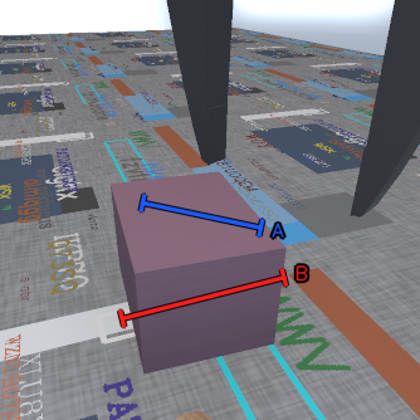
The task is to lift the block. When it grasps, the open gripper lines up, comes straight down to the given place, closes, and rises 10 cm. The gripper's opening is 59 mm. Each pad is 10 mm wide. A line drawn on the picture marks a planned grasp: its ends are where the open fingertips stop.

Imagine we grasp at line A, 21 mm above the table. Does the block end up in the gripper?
No
